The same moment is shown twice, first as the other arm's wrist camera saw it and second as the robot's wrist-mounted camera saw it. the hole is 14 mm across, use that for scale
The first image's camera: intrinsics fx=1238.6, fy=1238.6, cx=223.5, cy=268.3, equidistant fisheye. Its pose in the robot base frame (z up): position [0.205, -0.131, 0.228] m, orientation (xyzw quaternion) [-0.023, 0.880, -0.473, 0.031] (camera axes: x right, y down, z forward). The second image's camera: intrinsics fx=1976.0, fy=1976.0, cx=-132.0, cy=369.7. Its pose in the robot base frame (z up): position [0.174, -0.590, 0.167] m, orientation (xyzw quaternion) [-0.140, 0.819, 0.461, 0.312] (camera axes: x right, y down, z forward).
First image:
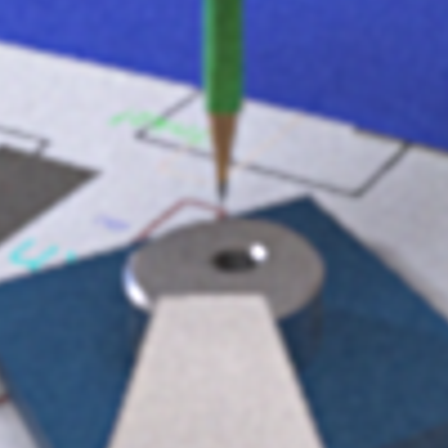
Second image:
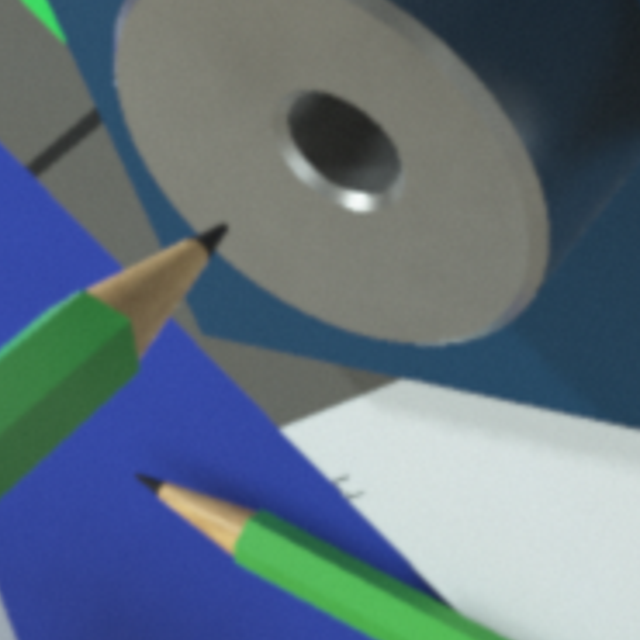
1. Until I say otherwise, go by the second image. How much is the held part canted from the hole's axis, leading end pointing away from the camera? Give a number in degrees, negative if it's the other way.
+18.1
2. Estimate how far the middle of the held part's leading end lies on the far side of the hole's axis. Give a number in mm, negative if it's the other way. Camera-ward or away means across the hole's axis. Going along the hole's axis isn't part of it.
-0.6
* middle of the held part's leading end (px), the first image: (222, 202)
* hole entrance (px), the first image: (234, 257)
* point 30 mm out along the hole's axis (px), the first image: (231, 163)
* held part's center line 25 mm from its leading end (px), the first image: (223, 112)
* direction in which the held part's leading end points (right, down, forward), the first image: [-0.01, 0.97, 0.26]
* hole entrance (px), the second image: (337, 151)
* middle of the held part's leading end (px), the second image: (223, 227)
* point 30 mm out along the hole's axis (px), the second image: (173, 336)
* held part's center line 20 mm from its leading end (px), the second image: (122, 315)
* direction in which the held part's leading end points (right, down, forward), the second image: [0.61, -0.47, 0.64]
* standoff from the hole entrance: 16.8 mm
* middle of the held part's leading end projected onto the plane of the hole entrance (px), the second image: (314, 126)
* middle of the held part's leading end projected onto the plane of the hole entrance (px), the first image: (224, 253)
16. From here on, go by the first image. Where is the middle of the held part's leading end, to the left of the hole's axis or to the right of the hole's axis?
left
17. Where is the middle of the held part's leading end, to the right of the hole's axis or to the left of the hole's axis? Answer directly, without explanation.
left
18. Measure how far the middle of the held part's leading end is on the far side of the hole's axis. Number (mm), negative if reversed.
+2.0
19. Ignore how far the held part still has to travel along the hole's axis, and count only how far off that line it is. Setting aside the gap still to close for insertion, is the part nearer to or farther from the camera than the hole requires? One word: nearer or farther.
farther
